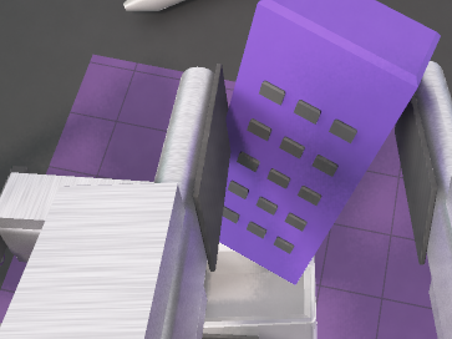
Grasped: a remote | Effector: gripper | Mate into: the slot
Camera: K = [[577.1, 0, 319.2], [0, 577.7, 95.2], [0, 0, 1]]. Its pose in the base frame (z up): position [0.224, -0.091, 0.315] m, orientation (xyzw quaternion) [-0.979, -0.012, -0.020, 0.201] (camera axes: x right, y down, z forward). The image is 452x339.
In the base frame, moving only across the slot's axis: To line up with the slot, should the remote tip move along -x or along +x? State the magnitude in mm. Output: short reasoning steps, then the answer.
Move right ≈ -6.4 mm, along [0.96, 0.28, -0.03]
Move to the far side ≈ 1.9 mm, along [-0.27, 0.91, -0.33]
x: -6.4 × 0.96 + 1.9 × -0.27 = -6.7 mm
=> -x, 6.7 mm
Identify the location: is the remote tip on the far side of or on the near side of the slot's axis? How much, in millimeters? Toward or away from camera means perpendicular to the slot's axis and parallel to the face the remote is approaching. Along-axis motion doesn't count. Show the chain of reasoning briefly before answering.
Leading end at (258, 235), slot at (246, 279)
Gap along the axis ≈ 29.3 mm
Pushed straight in, it lands at (266, 279)
Its miss has a component of 5.5 px to the near side
Scale that way ≈ 2.9 px/mm
Offset = 5.5 / 2.9 = 1.9 mm
=> near side, 1.9 mm
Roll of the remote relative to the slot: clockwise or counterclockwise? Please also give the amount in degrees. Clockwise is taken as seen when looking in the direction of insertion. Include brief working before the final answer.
Across its leading end, its midline runs from (214, 210) to (303, 260)
Matched to the slot, that would run from (206, 229) to (307, 240)
So it's rolled about 25° clockwise
=> clockwise, 25 deg
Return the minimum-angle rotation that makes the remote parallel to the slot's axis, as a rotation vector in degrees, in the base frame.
[0, -16, 6]
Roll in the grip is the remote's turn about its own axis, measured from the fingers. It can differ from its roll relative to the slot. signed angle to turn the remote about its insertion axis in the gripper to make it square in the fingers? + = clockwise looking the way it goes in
-25°
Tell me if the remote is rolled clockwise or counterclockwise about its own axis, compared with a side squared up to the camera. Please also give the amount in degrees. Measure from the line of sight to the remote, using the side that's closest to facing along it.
clockwise, 6 deg
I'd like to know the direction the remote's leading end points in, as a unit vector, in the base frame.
[-0.24, -0.32, -0.92]
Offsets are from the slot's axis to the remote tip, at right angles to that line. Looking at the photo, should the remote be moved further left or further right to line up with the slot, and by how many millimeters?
Further left, 6.4 mm
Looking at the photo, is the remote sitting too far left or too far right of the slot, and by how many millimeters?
Too far right, 6.4 mm
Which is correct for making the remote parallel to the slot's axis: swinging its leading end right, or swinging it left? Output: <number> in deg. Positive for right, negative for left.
+17
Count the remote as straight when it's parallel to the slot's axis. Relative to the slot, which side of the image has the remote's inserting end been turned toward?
Left
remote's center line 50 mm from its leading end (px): (304, 129)
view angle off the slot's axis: 26 deg
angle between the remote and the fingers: 82 deg
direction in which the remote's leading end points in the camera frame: [-0.29, 0.65, 0.71]
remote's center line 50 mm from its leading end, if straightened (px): (237, 124)
